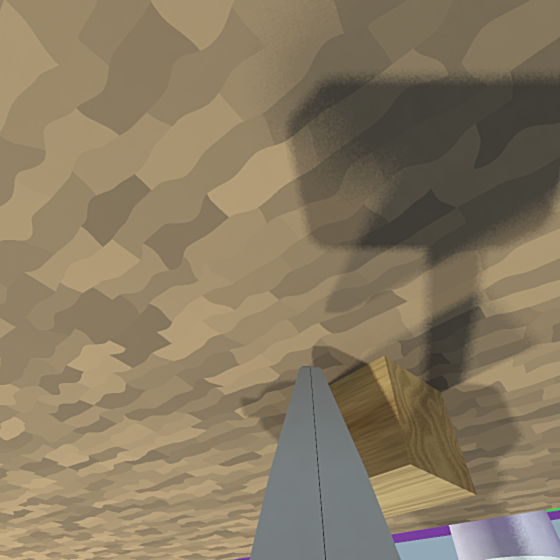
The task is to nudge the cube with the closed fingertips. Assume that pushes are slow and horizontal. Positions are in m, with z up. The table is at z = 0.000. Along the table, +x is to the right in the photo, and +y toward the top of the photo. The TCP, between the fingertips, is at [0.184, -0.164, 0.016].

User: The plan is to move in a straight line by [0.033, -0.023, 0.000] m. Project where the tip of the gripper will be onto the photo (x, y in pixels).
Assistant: [393, 405]

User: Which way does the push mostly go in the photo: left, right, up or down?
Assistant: right

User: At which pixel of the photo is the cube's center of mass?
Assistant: [384, 439]

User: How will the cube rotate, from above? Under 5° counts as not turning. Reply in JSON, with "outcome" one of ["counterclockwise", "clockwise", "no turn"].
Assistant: {"outcome": "clockwise"}

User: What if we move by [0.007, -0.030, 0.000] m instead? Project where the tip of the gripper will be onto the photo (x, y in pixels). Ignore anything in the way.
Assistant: [324, 413]
